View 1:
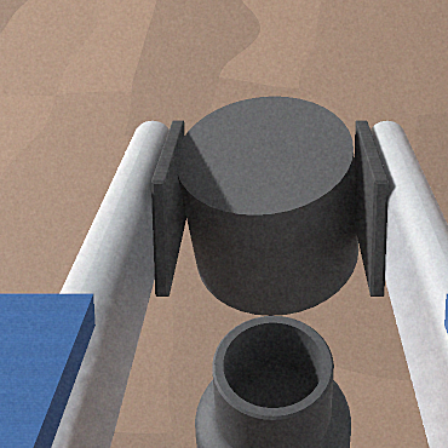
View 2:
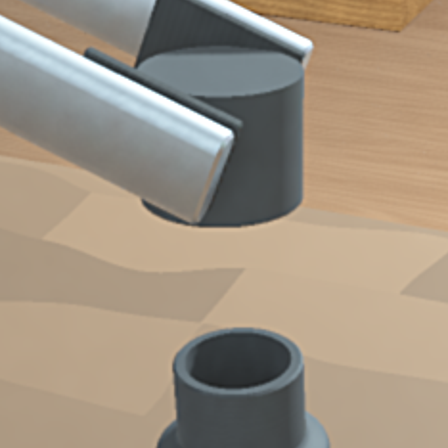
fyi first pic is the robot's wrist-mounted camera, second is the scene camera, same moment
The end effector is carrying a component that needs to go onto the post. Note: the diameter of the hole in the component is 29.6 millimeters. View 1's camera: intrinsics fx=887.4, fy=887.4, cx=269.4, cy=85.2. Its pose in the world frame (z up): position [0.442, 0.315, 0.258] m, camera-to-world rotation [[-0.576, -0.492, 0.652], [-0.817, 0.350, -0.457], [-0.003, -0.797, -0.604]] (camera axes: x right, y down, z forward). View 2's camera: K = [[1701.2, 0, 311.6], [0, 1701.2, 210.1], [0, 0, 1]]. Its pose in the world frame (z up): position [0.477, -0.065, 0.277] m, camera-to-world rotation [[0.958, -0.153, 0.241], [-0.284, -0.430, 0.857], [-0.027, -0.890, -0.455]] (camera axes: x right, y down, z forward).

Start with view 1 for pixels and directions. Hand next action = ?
Swing the component's tail end 5 deg to the right, pivoting on its lower end. Move the component 0.9 mm to the left and 1.1 mm away from the viewer. Then guide it straight on.
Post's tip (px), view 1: (273, 363)
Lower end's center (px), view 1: (277, 251)
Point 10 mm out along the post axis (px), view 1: (273, 336)
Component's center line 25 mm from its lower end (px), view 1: (265, 160)
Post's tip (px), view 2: (237, 359)
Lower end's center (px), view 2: (222, 197)
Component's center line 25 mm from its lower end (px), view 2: (220, 81)
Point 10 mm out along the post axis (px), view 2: (235, 320)
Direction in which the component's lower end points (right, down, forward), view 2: [-0.01, 0.93, 0.38]
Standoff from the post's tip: 39.8 mm
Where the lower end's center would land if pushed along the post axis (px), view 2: (231, 361)
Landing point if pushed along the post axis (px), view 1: (276, 367)
